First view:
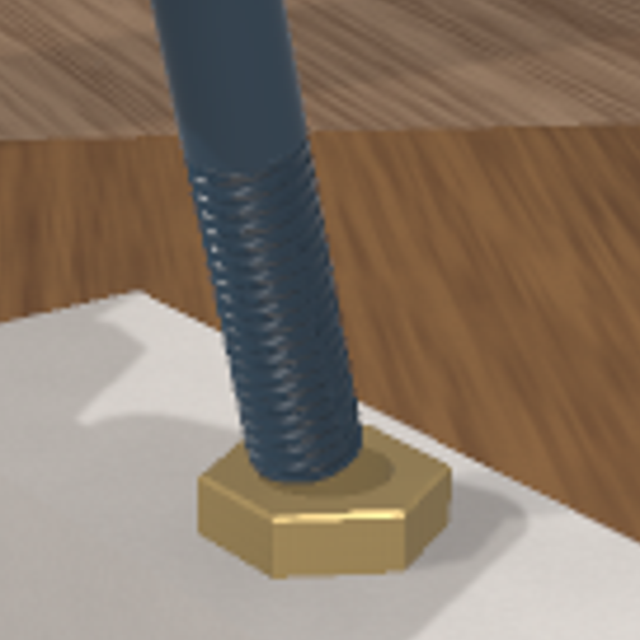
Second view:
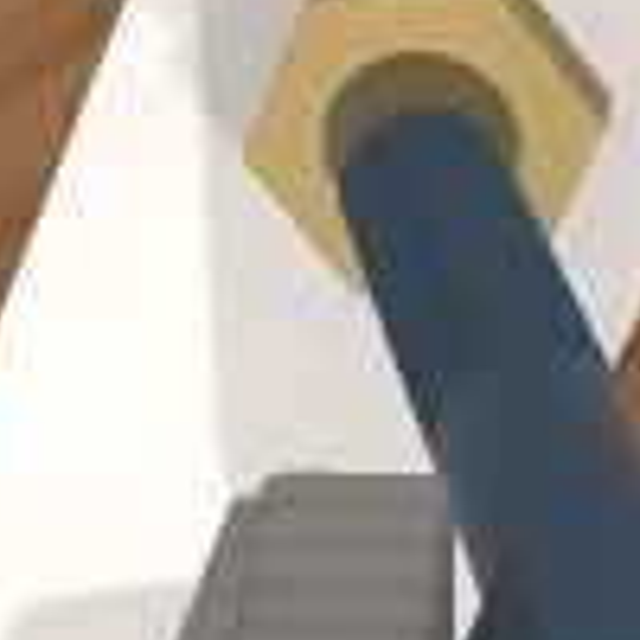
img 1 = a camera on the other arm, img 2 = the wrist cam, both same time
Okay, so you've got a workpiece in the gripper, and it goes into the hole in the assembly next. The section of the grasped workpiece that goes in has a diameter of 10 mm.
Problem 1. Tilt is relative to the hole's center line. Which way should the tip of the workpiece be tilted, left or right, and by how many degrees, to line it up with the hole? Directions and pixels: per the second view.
Right, 17 degrees

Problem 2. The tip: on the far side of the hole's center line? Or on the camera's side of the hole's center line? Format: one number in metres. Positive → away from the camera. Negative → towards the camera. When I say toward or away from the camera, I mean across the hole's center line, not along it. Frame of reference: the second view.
+0.0015

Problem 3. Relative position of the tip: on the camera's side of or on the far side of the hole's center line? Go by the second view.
Far side

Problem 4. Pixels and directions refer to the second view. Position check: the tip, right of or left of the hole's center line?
Right

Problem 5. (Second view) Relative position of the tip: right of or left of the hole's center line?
Right
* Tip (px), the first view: [306, 449]
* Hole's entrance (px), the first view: [324, 468]
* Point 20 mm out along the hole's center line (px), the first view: [326, 242]
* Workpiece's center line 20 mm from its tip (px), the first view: [267, 254]
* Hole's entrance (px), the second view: [421, 145]
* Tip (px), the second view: [422, 182]
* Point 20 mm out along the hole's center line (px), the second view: [367, 295]
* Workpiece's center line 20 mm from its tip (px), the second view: [488, 336]
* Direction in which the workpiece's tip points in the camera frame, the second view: [-0.24, -0.37, 0.90]
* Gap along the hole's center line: 0.0015 m
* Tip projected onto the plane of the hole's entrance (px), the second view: [426, 172]
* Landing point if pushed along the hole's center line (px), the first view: [306, 465]
